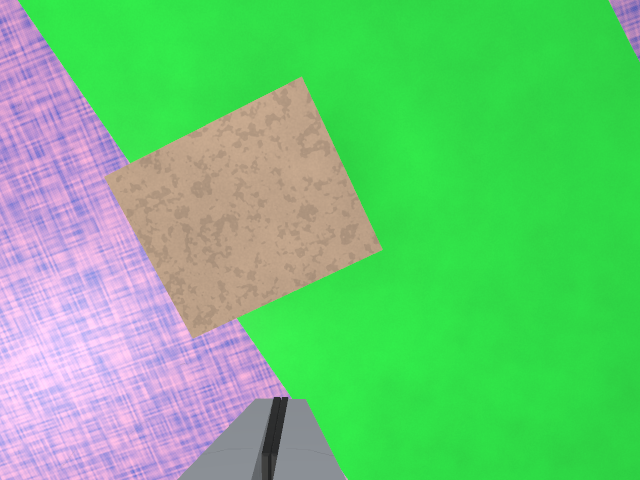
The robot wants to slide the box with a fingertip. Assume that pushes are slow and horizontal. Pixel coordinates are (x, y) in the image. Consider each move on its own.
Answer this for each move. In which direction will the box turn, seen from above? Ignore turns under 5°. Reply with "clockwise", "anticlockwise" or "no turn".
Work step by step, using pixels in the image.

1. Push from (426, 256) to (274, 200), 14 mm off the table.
Center of mass: (261, 204)
Looking along the push, its line passes 1 mm right of the center of mass.
The fingertip meets that side 44° from head-on, so it slides along it, and the force ends up right of the center of mass.
That turns it counterclockwise.
Answer: anticlockwise

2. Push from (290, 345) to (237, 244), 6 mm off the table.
Center of mass: (261, 204)
Looking along the push, its line passes 25 mm left of the center of mass.
Pushing on the left turns it clockwise.
Answer: clockwise

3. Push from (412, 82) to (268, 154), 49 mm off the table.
Center of mass: (261, 204)
Looking along the push, its line passes 17 mm right of the center of mass.
Pushing on the right turns it counterclockwise.
Answer: anticlockwise
